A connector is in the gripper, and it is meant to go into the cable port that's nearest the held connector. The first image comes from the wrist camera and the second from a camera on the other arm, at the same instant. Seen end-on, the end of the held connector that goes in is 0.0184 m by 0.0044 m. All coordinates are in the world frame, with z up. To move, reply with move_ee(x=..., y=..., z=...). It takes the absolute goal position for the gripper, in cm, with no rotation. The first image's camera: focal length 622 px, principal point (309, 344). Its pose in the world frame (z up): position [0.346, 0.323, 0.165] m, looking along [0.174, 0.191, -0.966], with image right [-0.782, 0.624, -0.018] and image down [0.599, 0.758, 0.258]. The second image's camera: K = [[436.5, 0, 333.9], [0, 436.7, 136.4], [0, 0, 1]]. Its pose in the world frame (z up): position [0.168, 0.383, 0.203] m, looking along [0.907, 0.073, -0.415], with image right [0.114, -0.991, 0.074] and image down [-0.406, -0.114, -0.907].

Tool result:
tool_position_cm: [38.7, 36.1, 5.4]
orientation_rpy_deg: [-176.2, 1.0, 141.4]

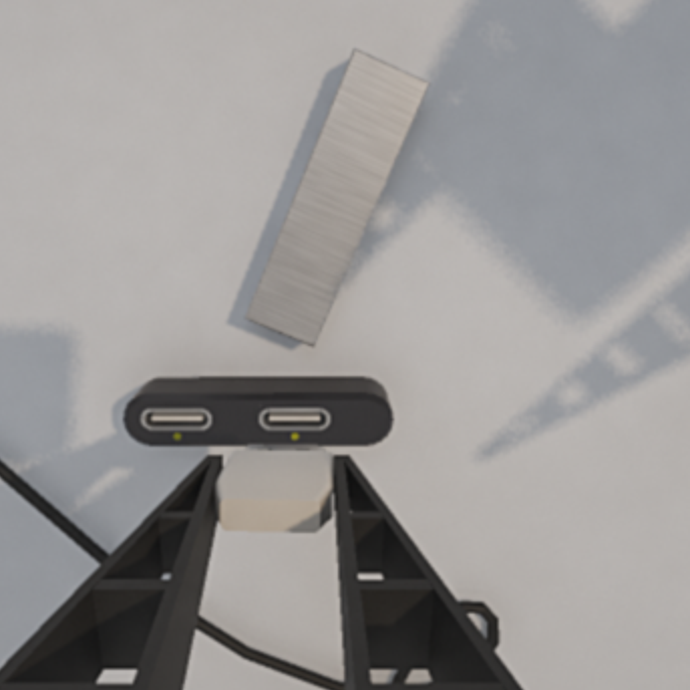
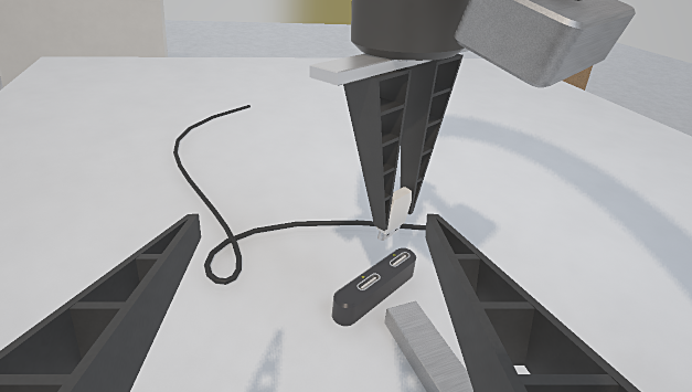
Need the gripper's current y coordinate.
36.1 cm
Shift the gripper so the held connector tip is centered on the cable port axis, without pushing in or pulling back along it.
move_ee(x=39.3, y=36.8, z=5.4)
